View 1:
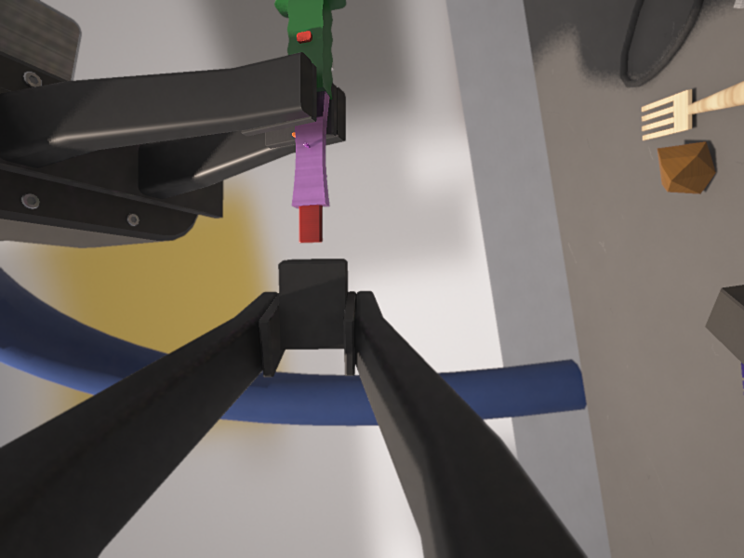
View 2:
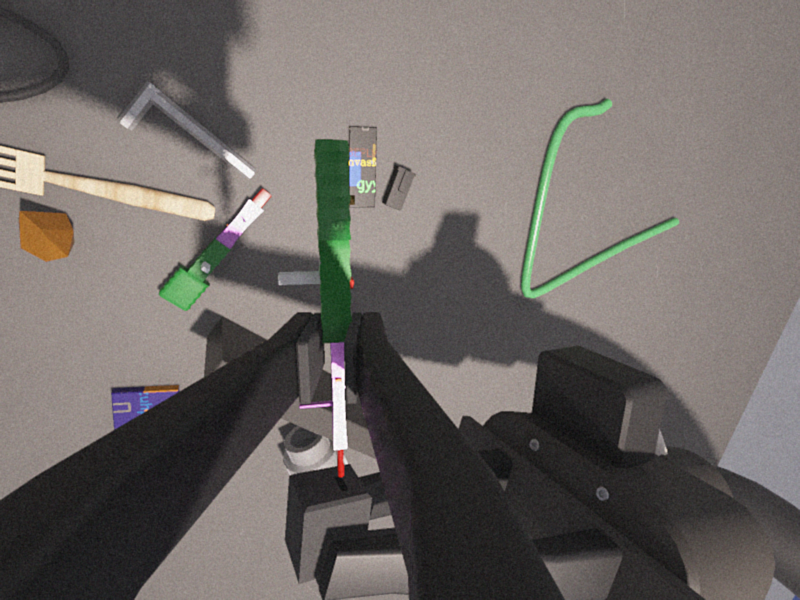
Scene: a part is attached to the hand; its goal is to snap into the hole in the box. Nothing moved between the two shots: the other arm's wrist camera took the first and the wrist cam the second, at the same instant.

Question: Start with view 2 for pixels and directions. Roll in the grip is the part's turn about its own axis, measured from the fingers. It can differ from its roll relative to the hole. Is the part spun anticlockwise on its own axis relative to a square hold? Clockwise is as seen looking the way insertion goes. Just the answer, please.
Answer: yes
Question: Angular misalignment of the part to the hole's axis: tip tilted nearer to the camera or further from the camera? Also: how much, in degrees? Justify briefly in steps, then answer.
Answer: If it were straight, the part would be seen about 56° from end-on
It's seen about 54° from end-on
Its rear end leans 56 - 54 = 2° nearer to the camera, so its tip points further from the camera
So: further, 2°
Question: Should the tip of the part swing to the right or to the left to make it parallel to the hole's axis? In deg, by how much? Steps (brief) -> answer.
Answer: Tip at [340, 469]
50 mm back along its center line: [334, 292]
If it were straight, that would be at [357, 291]
The difference has a component of 22.4 px to the left
At about 4.1 px/mm, that's 22.4 / 4.1 = 5.5 mm
Its rear end leans asin(5.5 / 50) = 6° that way, so its tip points to the right
So: left, 6°
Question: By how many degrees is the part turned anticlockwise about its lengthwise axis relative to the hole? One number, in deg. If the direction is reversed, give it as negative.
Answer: -16
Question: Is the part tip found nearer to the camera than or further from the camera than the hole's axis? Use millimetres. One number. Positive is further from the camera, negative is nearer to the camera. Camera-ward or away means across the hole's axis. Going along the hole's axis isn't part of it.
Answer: -0.5
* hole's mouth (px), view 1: [311, 259]
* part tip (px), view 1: [310, 242]
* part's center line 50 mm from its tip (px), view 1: [310, 55]
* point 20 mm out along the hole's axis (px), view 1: [310, 181]
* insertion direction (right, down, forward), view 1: [0.01, 1.00, 0.09]
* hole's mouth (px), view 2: [340, 482]
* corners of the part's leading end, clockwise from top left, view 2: [336, 462], [342, 462], [344, 476], [338, 477]
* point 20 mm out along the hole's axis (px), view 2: [347, 417]
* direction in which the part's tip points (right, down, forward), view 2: [-0.01, 0.96, 0.27]
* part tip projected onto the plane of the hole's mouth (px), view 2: [339, 483]
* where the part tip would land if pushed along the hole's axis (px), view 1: [311, 259]
